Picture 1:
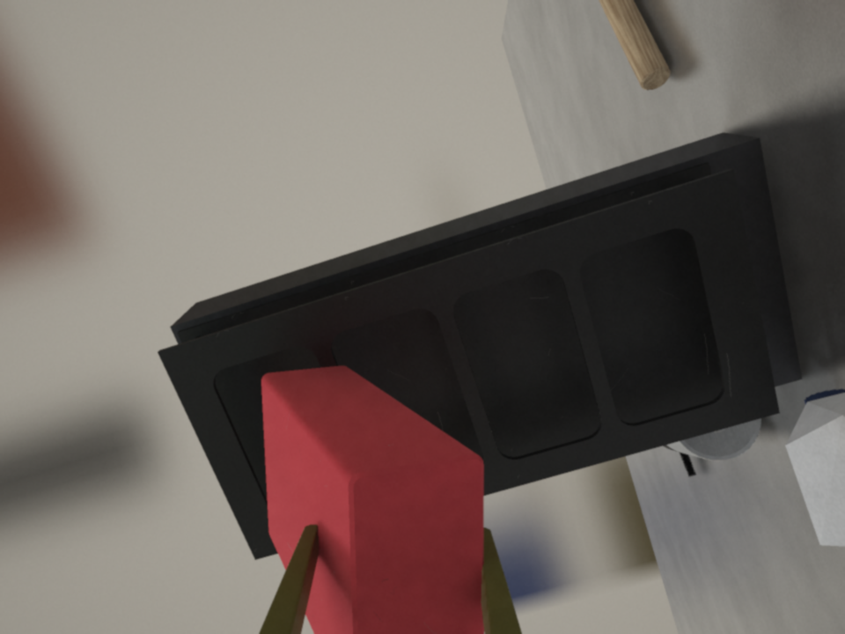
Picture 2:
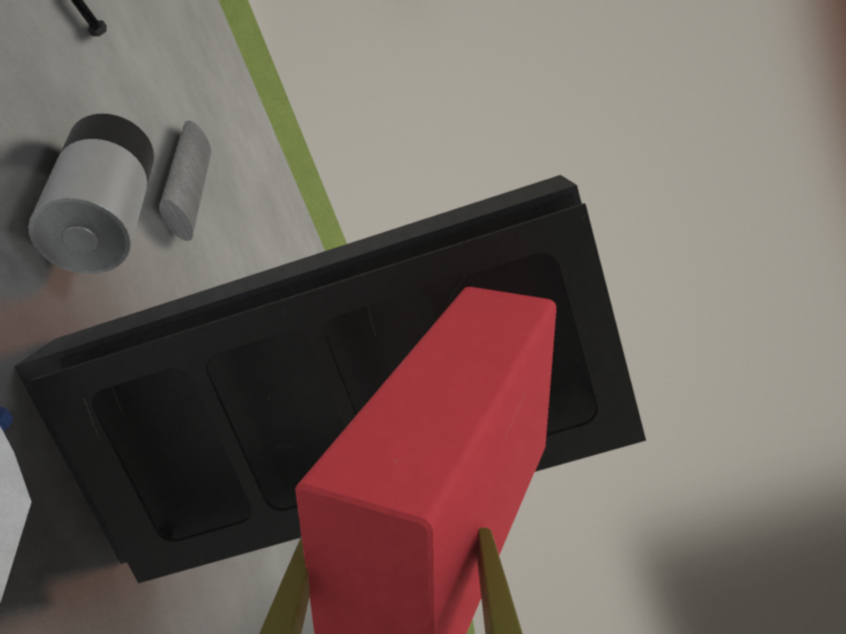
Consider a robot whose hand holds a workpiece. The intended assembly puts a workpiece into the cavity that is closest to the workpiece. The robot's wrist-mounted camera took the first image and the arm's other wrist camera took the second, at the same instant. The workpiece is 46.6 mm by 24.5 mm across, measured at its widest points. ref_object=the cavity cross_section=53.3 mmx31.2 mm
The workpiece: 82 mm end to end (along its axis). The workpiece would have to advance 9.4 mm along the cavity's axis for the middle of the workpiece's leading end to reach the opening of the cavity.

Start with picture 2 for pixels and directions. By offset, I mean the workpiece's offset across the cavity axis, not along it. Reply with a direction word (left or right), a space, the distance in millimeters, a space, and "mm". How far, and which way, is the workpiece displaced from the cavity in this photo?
left 6.3 mm
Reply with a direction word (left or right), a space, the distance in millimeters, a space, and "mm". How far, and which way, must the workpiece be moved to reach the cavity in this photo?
right 6.3 mm
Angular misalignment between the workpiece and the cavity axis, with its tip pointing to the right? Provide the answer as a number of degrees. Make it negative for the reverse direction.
25
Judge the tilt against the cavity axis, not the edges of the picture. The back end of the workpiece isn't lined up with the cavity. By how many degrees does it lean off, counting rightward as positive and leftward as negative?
-25°
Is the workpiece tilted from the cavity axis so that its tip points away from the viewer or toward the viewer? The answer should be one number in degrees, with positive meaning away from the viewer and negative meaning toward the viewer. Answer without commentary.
-2
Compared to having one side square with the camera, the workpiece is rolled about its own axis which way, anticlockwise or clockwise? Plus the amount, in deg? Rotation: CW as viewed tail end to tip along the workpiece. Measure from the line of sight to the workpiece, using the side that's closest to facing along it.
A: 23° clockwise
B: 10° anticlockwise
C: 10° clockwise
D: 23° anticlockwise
D
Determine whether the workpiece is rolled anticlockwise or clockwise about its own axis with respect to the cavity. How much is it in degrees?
clockwise, 19°
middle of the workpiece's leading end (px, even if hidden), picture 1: (309, 450)
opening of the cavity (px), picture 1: (292, 439)
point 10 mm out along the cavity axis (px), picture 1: (286, 456)
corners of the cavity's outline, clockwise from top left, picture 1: (207, 373), (310, 341), (373, 500), (277, 528)
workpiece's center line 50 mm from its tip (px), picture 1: (364, 521)
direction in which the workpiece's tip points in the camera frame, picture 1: [-0.38, -0.13, 0.92]
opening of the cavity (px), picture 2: (524, 353)
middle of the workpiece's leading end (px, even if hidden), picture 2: (505, 370)
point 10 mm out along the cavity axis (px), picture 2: (529, 367)
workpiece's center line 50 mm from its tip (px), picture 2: (436, 488)
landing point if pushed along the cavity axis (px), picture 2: (502, 357)
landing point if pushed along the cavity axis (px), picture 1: (314, 435)
